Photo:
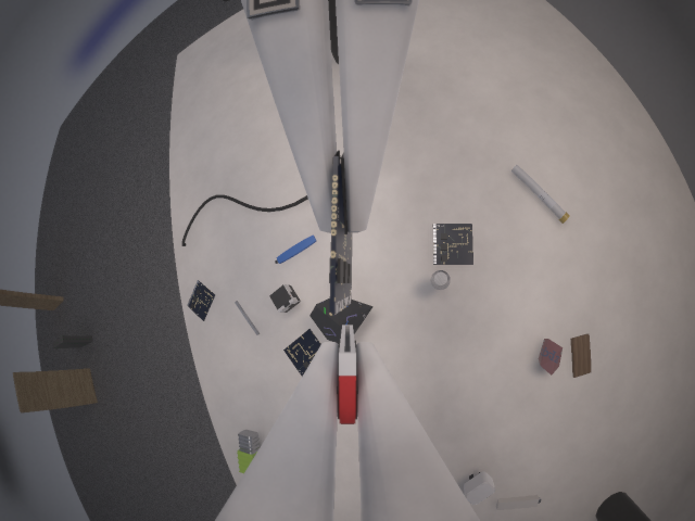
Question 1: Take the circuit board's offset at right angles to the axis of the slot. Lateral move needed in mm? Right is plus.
1.8 mm

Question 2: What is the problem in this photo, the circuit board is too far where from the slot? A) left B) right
A
